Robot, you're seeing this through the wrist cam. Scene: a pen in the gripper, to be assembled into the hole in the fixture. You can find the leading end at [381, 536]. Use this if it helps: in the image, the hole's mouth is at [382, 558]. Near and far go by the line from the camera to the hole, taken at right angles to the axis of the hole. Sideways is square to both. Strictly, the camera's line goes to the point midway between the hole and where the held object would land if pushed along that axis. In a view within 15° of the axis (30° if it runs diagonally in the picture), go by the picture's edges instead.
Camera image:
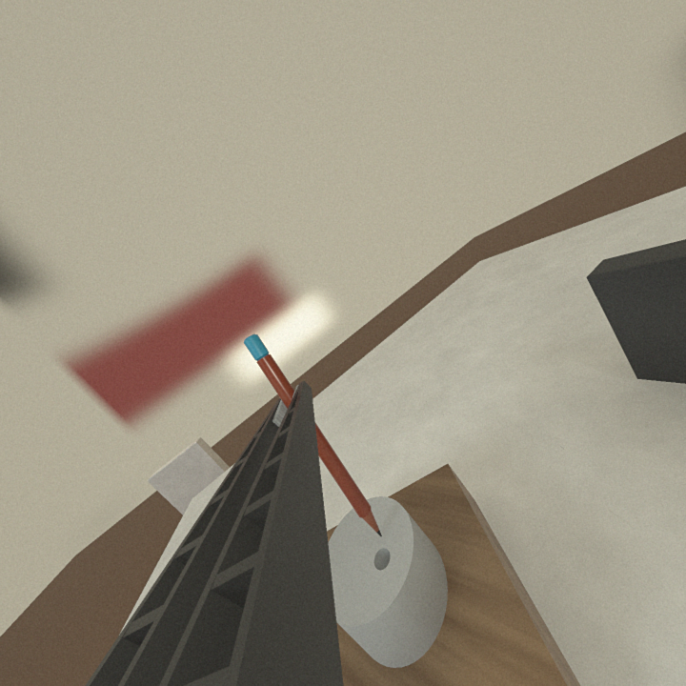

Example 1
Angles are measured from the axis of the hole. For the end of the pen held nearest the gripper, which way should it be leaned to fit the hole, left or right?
left

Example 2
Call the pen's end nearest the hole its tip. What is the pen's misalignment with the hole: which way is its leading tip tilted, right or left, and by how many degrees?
Left, 6.7 degrees

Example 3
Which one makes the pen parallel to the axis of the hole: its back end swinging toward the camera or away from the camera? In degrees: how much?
4.8° toward

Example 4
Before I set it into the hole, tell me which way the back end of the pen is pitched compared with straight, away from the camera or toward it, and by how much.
Away from the camera by 4.8°

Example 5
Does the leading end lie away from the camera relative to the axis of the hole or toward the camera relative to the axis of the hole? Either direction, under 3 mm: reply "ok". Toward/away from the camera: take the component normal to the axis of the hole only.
Away
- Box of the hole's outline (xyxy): [374, 548, 390, 570]
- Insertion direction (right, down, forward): [0.59, 0.79, 0.18]
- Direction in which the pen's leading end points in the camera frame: [0.54, 0.84, 0.05]
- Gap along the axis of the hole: 0.2 mm
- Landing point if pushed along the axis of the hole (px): [381, 536]
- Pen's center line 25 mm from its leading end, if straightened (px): [353, 503]
